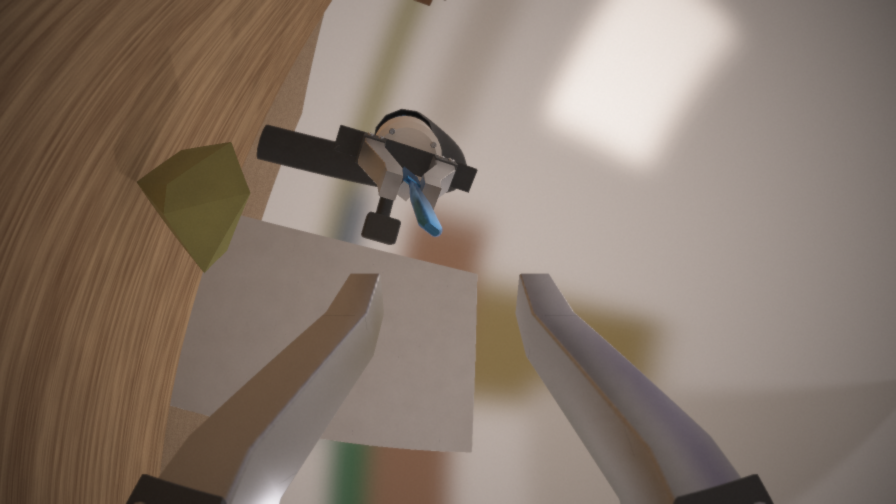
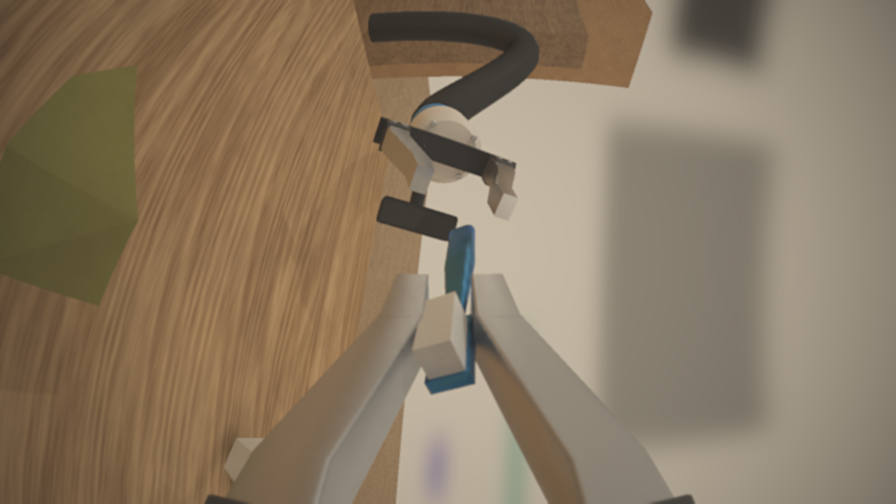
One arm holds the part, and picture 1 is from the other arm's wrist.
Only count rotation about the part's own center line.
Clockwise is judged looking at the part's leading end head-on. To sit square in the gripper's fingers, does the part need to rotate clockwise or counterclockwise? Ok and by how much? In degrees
Counterclockwise, 22°
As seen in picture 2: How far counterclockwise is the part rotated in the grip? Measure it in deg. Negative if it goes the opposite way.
22
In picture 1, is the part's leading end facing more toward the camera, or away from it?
Toward
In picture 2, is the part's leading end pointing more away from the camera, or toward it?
Away
